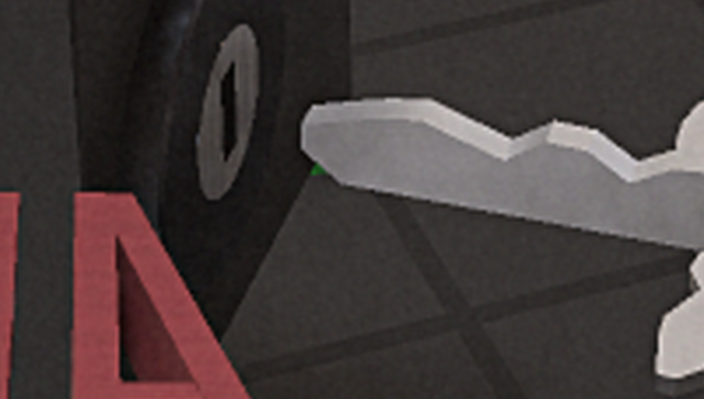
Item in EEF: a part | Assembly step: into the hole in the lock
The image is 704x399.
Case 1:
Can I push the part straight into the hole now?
Yes. It's lined up and straight, so push it straight in.
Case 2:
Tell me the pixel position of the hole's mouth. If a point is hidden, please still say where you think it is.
(228, 112)
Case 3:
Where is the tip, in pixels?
(307, 127)
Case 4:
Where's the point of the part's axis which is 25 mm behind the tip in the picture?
(637, 187)
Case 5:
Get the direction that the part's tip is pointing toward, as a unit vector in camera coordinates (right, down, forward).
[-0.95, -0.14, 0.26]
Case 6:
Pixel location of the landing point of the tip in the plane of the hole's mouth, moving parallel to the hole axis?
(228, 113)
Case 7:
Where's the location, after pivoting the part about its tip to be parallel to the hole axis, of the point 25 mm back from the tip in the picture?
(638, 186)
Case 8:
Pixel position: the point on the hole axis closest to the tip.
(307, 126)
